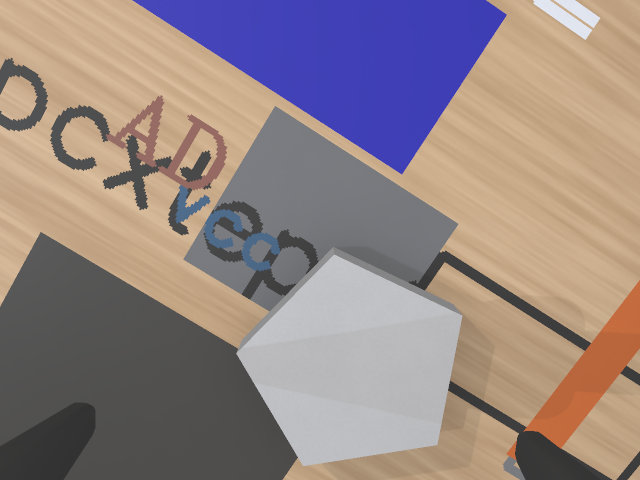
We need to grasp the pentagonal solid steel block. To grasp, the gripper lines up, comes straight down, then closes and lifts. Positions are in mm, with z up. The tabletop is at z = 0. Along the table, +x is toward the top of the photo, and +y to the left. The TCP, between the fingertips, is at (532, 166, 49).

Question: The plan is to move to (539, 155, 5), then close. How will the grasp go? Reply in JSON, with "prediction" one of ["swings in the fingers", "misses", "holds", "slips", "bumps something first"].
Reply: {"prediction": "holds"}

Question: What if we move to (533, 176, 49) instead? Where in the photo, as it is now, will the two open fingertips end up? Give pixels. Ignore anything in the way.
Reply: (58, 415) and (479, 441)
